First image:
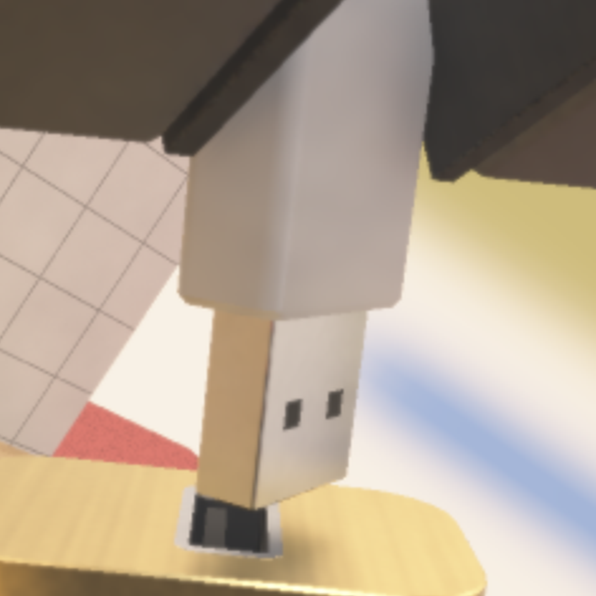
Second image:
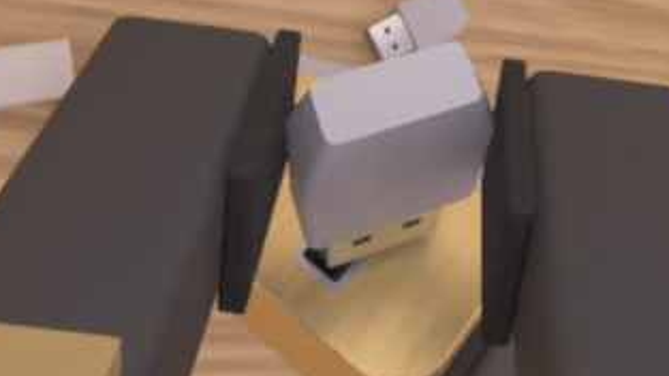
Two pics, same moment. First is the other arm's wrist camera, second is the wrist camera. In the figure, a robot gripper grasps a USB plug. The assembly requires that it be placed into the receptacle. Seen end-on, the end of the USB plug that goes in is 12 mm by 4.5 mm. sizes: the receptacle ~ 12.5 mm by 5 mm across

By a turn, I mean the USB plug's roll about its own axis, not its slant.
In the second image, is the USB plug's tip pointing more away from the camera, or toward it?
Away

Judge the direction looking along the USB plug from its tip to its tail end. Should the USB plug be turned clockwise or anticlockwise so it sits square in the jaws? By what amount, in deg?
Anticlockwise, 26°

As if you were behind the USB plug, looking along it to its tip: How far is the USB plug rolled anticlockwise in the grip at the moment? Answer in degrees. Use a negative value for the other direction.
+26

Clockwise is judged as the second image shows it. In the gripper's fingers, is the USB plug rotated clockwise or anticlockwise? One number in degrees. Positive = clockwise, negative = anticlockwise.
-26

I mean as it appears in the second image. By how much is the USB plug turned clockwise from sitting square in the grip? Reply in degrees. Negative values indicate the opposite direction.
-26
